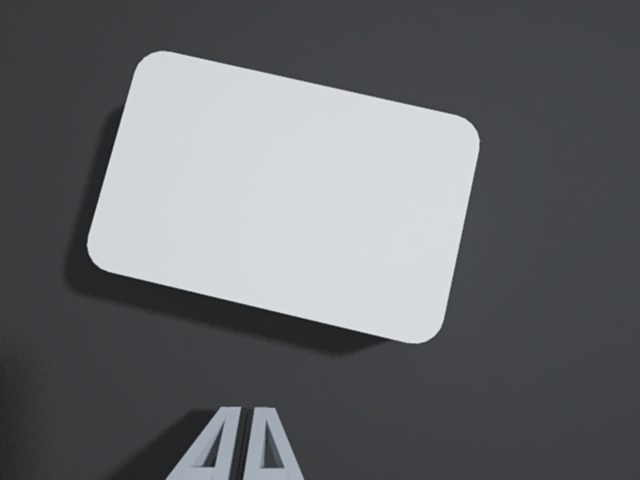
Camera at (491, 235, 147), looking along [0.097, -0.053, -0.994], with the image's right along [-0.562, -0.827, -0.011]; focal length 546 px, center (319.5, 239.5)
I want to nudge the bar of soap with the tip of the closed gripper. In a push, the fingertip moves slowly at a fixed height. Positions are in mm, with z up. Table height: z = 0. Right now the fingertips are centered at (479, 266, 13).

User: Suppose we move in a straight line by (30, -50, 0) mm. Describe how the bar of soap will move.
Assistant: It slides, and turns counterclockwise by about 30° (seen from above).

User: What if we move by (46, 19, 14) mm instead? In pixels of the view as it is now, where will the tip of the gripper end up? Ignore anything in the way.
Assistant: (51, 302)
